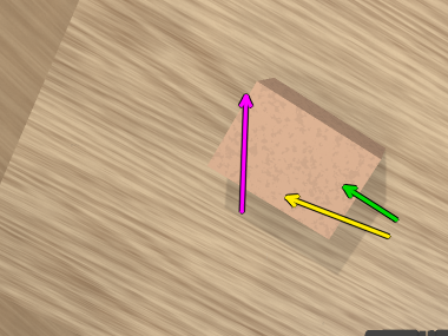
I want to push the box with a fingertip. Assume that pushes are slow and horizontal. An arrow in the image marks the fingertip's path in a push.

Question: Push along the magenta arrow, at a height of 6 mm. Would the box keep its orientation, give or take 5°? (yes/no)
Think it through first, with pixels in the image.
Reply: The push goes from [241, 211] to [246, 96].
In the image, it goes mostly up.
The center of mass is at [300, 156]. Projected to the push's height, it's at [304, 153].
The push's line passes left of the center of mass.
Pushing up, left of the center of mass, turns it clockwise.
Answer: no
